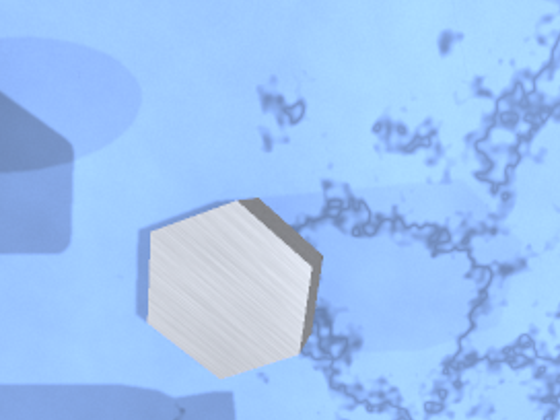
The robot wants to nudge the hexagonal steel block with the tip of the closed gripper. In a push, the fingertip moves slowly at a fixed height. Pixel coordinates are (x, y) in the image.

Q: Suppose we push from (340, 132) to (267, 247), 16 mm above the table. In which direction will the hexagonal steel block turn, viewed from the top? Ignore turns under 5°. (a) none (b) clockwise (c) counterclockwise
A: a
